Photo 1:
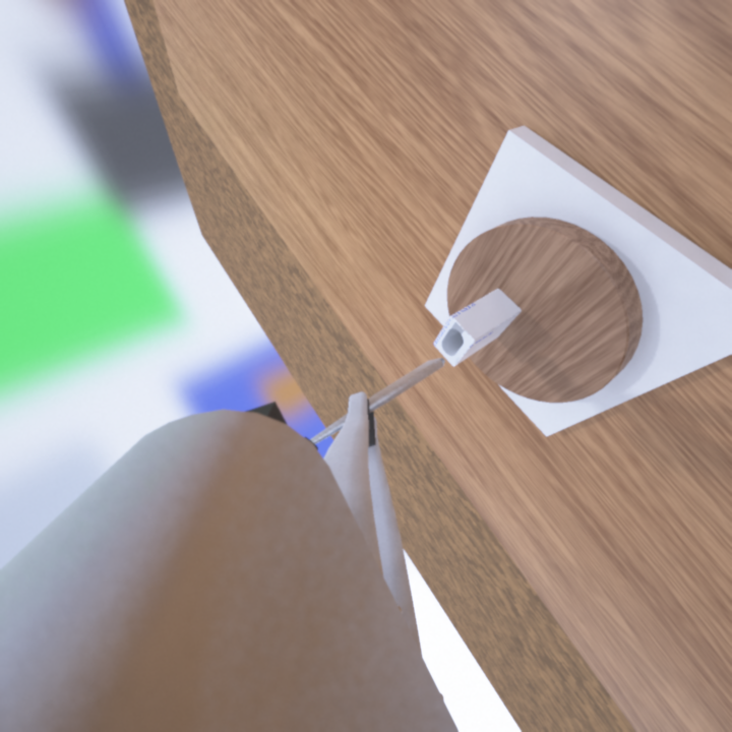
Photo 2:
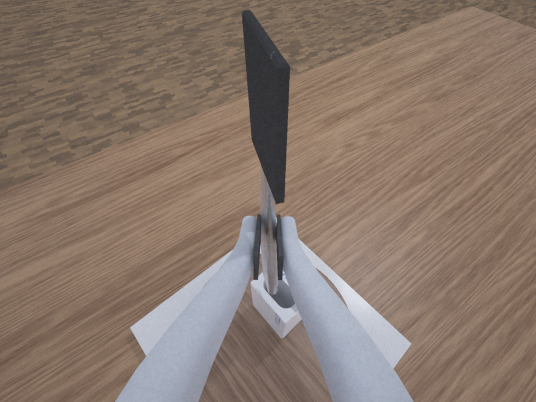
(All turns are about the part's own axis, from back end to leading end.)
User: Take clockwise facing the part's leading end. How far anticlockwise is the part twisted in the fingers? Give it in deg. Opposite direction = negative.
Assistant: -16
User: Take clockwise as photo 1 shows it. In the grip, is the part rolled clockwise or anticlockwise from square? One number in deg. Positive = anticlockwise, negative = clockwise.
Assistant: 16
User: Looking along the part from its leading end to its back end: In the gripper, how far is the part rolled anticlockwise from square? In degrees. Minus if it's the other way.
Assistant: -16
